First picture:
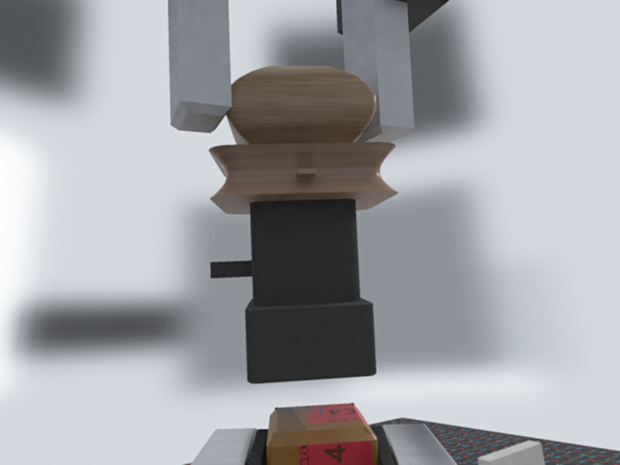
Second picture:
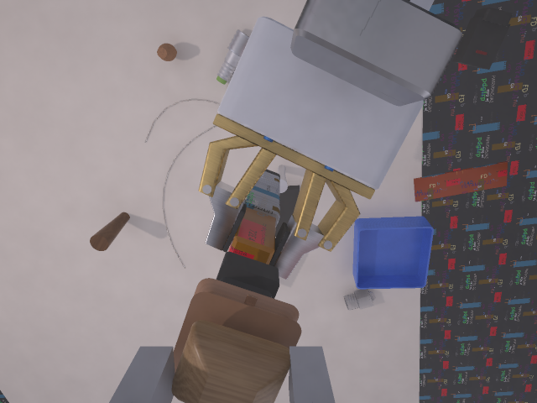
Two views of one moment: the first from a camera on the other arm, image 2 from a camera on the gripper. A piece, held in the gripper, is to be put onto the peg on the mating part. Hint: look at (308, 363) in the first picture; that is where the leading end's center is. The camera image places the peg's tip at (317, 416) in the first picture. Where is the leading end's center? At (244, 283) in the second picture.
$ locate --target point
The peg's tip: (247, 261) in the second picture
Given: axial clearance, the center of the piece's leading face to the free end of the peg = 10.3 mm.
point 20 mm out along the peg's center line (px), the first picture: (313, 324)
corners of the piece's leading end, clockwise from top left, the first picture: (253, 354), (354, 347), (378, 376), (246, 385)
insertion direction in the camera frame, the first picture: [0.04, 0.99, -0.14]
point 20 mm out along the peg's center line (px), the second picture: (243, 282)
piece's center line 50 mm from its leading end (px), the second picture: (234, 350)
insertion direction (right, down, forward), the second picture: [0.03, -0.31, 0.95]
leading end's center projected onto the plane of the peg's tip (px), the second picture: (246, 272)
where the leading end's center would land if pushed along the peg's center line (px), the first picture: (310, 408)
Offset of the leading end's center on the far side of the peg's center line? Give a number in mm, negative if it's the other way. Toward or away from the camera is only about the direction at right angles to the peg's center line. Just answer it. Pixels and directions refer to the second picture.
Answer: 6.5
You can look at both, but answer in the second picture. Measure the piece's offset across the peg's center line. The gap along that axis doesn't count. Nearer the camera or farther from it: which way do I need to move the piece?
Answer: Nearer the camera.
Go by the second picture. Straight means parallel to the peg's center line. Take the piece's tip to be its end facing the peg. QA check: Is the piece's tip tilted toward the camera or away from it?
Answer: The tip is tilted 5° away from the camera.
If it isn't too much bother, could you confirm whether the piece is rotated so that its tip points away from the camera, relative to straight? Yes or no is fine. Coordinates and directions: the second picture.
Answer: Yes
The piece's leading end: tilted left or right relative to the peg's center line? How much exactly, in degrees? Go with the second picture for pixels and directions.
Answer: left, 1°
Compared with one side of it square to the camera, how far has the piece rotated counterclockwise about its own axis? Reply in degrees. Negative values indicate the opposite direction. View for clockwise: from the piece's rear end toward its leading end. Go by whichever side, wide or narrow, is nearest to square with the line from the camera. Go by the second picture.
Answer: -12
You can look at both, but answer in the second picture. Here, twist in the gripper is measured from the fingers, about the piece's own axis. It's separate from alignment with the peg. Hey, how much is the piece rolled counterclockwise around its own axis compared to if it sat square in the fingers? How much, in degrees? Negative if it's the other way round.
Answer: -20
